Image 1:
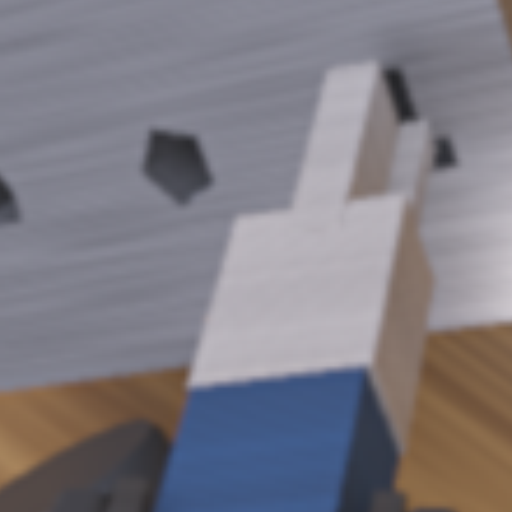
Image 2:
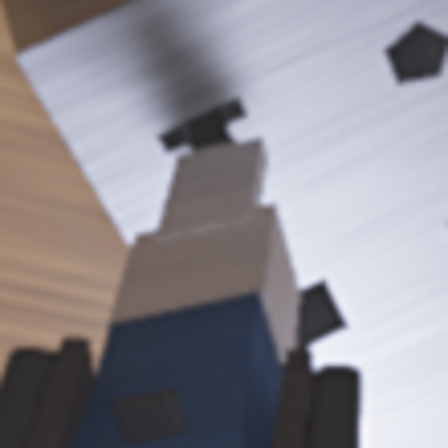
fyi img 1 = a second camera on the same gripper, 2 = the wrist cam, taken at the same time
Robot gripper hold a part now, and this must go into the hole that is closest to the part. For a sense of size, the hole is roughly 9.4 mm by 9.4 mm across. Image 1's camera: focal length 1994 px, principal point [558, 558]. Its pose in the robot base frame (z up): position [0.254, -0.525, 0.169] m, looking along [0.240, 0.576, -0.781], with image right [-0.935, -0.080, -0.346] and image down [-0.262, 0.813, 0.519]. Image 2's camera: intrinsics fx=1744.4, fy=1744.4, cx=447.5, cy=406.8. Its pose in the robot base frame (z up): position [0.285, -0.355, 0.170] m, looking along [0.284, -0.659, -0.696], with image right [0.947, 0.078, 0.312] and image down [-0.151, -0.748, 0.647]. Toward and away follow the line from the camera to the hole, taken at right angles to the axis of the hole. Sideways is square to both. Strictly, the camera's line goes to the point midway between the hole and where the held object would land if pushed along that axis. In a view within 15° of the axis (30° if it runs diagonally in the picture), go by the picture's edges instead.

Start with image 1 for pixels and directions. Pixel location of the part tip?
[369, 108]

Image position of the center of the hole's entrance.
[395, 123]

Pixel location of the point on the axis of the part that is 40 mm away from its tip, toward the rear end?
[293, 440]

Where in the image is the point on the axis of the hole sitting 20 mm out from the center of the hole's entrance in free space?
[290, 212]

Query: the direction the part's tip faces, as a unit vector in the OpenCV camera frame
[0.07, -0.74, 0.67]

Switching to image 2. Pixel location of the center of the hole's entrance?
[215, 149]

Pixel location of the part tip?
[232, 184]

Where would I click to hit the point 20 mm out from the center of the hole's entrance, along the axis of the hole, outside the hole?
[261, 264]

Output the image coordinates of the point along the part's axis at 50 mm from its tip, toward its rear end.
[186, 423]

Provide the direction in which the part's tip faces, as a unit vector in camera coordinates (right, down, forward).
[-0.04, -0.48, 0.87]

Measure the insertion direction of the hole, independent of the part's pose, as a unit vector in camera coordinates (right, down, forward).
[-0.31, -0.65, 0.70]

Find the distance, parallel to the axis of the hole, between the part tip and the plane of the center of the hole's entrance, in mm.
3.2 mm

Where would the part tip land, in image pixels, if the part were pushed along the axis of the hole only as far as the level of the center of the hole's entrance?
[225, 167]

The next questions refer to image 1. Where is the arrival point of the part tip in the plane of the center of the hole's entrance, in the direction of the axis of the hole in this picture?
[385, 95]

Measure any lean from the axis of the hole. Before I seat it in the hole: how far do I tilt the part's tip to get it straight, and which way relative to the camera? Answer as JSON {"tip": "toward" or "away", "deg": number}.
{"tip": "toward", "deg": 2}

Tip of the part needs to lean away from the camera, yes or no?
No

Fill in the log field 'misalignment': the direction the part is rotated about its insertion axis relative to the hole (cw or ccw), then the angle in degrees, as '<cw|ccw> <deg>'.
cw 8
